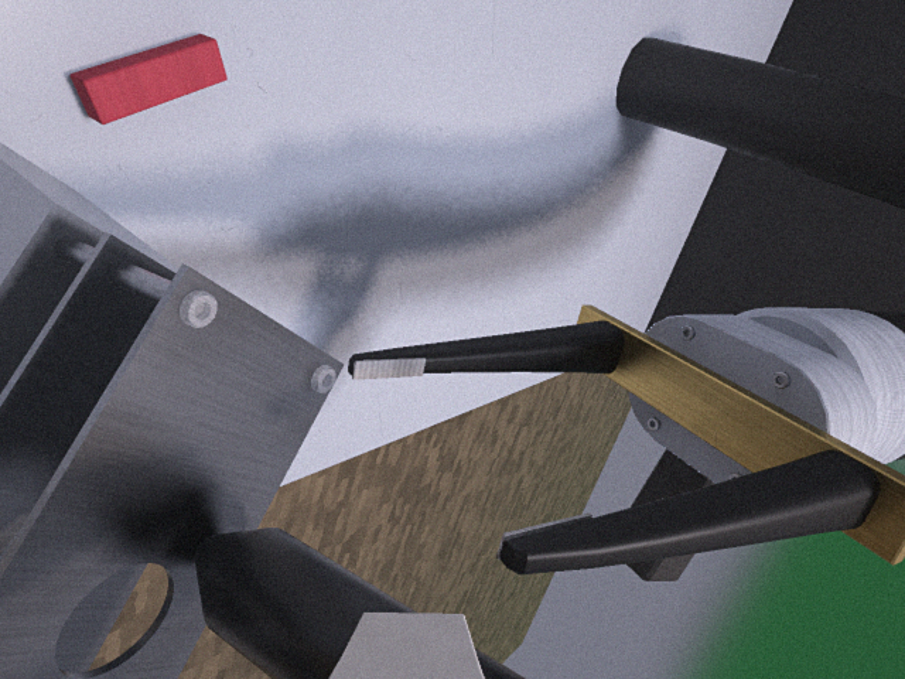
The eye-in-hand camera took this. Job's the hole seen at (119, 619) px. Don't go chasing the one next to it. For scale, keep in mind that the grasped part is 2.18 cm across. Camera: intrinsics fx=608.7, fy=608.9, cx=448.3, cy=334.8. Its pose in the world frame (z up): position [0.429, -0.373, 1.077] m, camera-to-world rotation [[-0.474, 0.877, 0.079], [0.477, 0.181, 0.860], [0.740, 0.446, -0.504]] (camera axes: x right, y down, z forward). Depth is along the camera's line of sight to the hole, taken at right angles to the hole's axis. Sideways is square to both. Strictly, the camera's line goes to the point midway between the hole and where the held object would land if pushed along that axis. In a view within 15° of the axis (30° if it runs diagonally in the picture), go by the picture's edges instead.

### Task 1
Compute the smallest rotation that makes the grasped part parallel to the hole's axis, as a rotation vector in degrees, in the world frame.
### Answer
[-1, 2, 0]
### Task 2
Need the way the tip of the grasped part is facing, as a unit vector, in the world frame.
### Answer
[0.20, -0.02, -0.98]
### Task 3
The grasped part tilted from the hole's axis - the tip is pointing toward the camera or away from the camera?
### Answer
Away
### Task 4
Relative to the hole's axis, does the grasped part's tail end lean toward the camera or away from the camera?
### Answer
Toward
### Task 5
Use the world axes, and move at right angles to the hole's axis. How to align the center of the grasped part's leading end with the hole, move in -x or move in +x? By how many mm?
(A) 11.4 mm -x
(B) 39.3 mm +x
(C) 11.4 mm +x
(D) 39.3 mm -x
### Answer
C
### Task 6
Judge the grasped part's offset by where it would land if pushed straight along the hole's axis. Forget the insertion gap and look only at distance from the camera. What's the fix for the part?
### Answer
Move it toward the camera.
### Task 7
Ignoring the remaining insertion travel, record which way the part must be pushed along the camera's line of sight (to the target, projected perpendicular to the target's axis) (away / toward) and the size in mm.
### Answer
Toward, 5.8 mm
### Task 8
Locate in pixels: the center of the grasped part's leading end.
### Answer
(209, 550)
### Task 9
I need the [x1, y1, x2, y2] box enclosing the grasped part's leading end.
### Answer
[194, 534, 223, 566]
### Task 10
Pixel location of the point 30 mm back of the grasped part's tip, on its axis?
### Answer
(311, 622)
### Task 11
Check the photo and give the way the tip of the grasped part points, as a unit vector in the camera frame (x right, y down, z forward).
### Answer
[-0.83, -0.27, 0.49]
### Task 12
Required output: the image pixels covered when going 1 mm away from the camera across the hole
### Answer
3.5
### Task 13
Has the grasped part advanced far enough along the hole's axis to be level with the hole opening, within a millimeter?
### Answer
Yes
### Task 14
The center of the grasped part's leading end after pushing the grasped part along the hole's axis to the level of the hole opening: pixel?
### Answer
(208, 550)
